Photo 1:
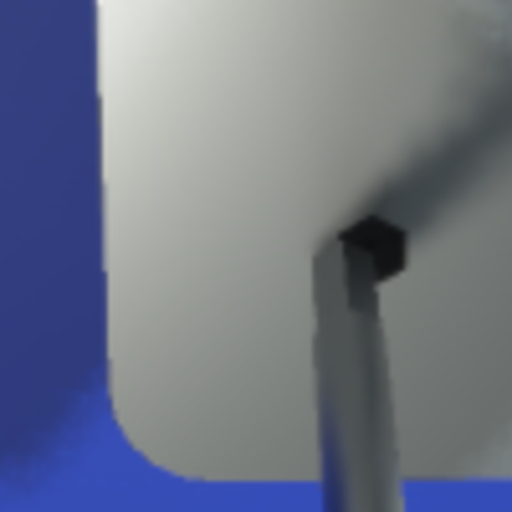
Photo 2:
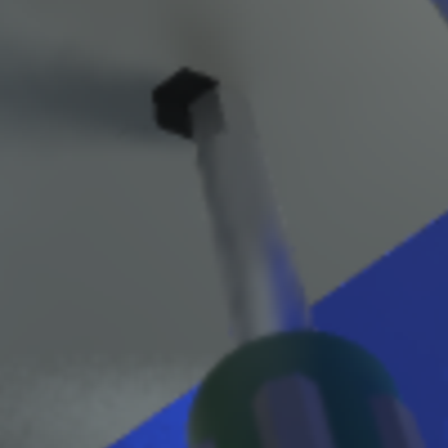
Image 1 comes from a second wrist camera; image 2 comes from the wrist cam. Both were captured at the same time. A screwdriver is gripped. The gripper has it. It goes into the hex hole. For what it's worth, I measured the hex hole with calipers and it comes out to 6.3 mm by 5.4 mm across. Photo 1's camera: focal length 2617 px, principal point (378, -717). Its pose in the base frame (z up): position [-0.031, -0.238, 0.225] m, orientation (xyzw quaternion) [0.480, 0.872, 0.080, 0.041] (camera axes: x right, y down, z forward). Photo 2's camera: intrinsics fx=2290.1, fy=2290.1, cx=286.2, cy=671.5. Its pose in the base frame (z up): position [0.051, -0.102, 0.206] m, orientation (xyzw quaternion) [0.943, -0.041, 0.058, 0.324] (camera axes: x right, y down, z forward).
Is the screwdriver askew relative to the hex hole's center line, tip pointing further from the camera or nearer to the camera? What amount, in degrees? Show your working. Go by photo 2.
If it were straight, the screwdriver would be seen about 25° from end-on
It's seen about 22° from end-on
Its back end leans 25 - 22 = 3° nearer to the camera, so its tip points further from the camera
Final answer: 3° further
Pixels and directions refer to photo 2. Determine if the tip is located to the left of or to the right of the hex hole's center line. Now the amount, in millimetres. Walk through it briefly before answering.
Tip at (220, 117), hex hole at (188, 104)
Gap along the axis ≈ 0.3 mm
Pushed straight in, it lands at (219, 116)
Its miss has a component of 27.5 px to the right
Scale that way ≈ 12.62 px/mm
Offset = 27.5 / 12.62 = 2.2 mm
Final answer: 2.2 mm right
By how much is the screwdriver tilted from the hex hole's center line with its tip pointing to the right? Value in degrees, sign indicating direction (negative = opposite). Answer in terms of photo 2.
1
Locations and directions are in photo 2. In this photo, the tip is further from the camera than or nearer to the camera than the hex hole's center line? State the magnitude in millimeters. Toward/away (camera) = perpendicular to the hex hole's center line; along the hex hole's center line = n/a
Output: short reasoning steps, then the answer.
Photo 2: tip at (220, 117), hex hole at (188, 104)
Photo 1: tip at (342, 269), hex hole at (372, 251)
Let g be the gap along the axis, d the offset away from photo 2's camera, and s the offset to the right in photo 2
s ≈ 2.2 mm
In photo 2 it looks 1.6 mm out along the axis: 0.41 g + 0.91 d - 0.01 s = 1.6
In photo 1 it looks 1.3 mm out along the axis: 0.51 g - 0.33 d + 0.79 s = 1.3
Solving: g = 0.2 mm, d = 1.7 mm
Final answer: 1.7 mm further
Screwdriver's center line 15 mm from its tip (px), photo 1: (352, 384)
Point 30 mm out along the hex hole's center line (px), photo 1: (373, 493)
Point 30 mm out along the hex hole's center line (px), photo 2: (232, 283)
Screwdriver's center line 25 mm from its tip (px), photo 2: (251, 247)
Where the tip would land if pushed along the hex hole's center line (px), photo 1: (342, 267)
